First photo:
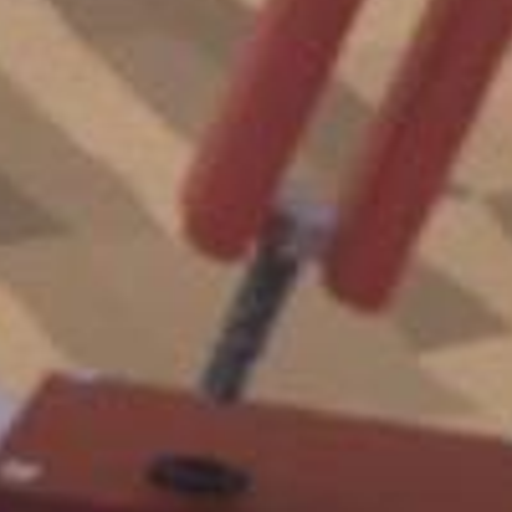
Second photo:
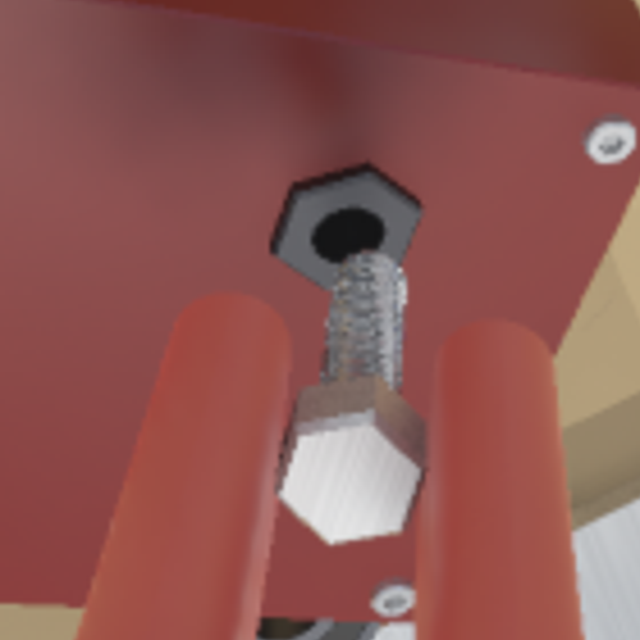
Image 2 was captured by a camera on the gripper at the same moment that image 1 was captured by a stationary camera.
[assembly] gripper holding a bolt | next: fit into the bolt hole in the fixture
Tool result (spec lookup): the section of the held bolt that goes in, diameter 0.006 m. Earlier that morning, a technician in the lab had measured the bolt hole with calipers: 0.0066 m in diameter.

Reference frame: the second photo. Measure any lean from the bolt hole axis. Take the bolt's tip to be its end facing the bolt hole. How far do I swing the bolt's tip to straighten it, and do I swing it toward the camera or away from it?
18°, toward the camera
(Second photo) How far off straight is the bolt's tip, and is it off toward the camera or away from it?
18°, away from the camera
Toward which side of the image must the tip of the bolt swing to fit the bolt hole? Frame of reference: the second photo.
Left
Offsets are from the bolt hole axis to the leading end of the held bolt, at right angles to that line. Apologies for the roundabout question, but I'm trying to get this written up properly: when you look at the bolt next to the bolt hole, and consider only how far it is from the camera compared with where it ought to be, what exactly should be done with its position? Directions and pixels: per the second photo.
Move it farther from the camera
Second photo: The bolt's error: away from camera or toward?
Toward the camera.
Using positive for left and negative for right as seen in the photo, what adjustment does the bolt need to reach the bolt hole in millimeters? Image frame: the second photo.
+1 mm
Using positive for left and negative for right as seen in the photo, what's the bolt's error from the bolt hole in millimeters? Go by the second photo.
-1 mm
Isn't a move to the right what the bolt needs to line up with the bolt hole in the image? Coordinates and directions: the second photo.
No
